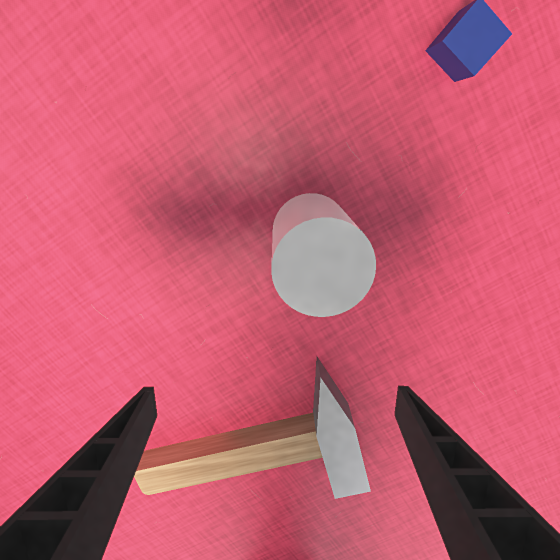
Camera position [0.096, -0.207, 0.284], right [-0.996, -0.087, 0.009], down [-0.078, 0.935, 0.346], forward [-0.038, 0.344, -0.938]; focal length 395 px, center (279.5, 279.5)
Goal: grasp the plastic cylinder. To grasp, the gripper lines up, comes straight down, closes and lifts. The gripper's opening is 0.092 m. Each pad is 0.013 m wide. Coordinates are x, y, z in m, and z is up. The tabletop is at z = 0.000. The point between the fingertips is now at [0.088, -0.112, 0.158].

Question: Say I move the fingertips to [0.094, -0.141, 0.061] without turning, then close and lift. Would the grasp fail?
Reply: Yes

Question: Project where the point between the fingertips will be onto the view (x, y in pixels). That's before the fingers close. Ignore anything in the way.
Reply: [270, 254]

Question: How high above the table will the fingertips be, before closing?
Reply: 0.061 m

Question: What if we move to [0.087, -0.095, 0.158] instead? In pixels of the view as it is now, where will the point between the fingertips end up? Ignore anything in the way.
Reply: [274, 435]

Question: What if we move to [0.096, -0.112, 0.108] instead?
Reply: [259, 336]

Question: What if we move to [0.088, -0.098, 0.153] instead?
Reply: [273, 419]

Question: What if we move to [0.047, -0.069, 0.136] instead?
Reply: [353, 449]

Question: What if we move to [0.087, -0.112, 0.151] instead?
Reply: [278, 389]

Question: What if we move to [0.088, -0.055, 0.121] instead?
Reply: [267, 445]

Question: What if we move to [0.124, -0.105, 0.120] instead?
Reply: [200, 356]

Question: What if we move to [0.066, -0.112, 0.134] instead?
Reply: [325, 369]
